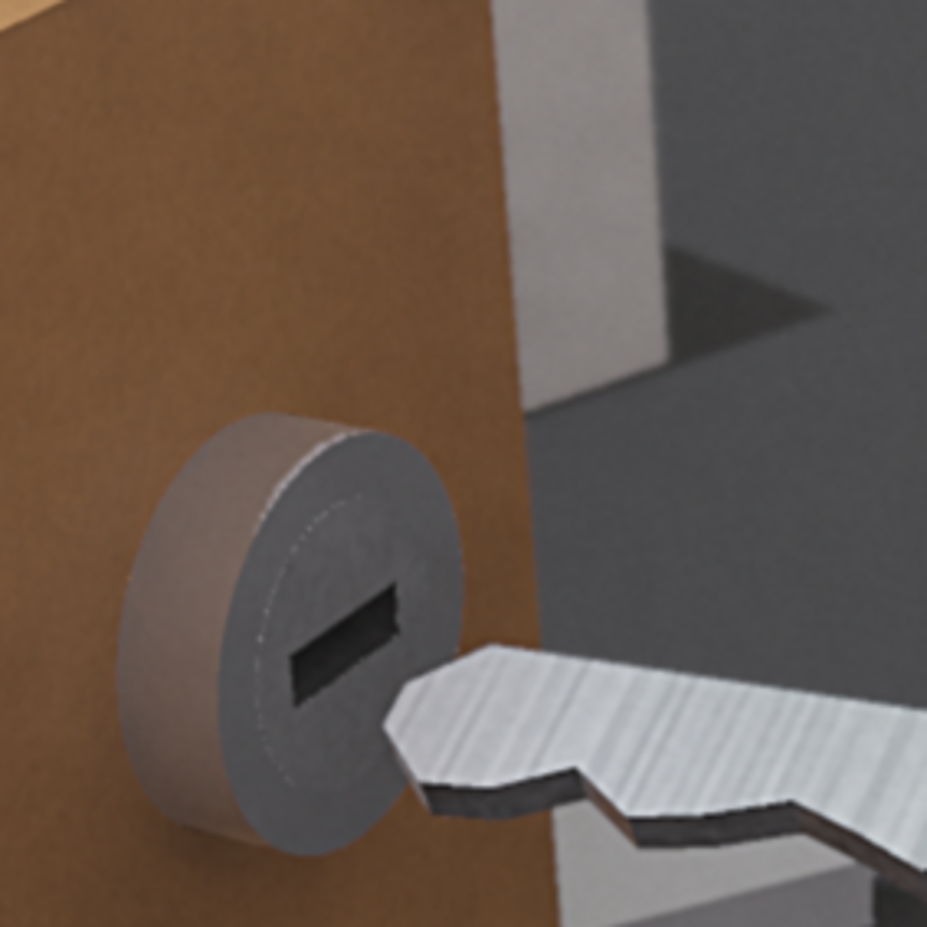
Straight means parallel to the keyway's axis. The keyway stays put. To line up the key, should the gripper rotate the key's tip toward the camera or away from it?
Rotate the tip 5° away from the camera.
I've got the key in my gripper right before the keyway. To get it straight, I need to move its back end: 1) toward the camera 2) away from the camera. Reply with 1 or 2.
1
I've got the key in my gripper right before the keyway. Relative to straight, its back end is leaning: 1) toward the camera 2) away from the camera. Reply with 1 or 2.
2
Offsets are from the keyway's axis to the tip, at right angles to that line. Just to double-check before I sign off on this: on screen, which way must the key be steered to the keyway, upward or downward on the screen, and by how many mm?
Upward, 2.9 mm
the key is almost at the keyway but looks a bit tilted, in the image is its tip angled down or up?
its tip is angled down.
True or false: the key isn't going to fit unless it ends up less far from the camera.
False
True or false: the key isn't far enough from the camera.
True
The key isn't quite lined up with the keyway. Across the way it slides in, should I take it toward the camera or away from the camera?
away
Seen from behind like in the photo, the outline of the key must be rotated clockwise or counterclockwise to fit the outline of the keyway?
clockwise
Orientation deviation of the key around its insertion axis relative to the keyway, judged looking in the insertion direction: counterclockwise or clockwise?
counterclockwise
